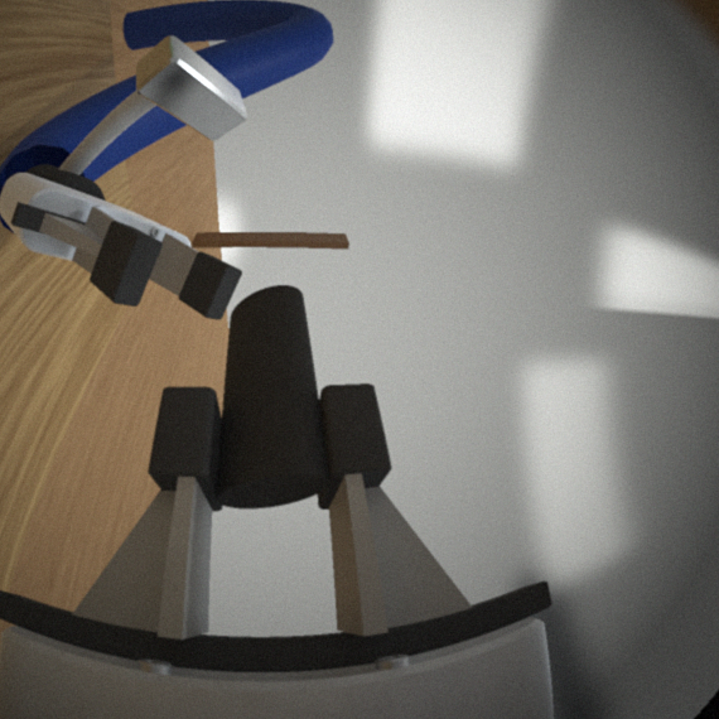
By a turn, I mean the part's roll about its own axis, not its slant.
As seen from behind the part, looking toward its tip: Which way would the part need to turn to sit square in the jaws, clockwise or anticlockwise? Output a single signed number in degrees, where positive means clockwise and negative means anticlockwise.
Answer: 31

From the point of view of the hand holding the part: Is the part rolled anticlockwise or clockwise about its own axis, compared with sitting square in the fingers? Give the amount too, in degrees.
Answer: Anticlockwise, 31°

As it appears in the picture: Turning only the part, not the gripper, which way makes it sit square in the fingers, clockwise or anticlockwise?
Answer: Clockwise

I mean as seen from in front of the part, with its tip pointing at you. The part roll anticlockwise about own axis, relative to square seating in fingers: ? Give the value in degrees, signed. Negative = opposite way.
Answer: -31
